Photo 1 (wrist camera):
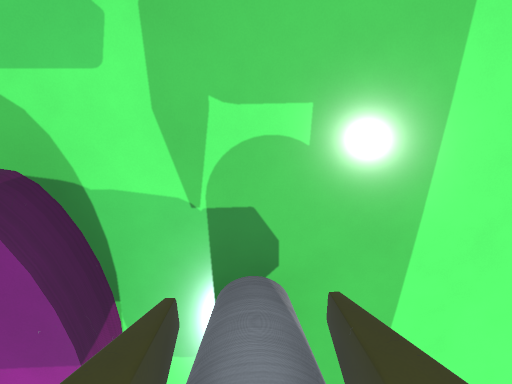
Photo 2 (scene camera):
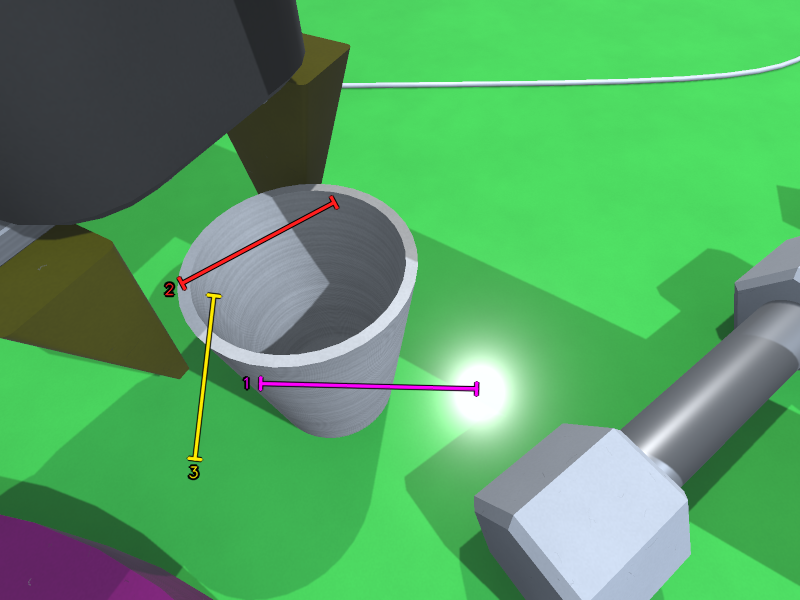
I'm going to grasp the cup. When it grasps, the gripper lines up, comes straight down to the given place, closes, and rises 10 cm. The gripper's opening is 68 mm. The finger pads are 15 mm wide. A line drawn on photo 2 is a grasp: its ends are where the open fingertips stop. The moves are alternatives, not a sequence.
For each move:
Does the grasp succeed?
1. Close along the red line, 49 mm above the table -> No.
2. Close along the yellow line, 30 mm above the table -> No.
